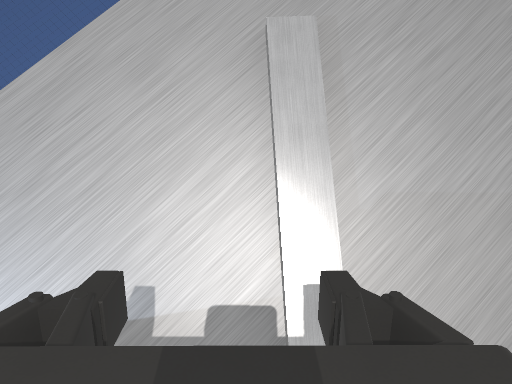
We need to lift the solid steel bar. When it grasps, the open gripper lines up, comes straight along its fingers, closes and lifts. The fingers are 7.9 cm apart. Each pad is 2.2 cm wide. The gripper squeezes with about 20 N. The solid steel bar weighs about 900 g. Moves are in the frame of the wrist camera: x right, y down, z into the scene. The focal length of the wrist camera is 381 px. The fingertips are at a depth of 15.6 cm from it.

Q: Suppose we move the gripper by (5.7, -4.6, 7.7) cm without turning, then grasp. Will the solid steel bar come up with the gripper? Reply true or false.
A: true

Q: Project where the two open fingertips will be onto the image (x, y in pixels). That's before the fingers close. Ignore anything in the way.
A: (262, 186) and (391, 186)
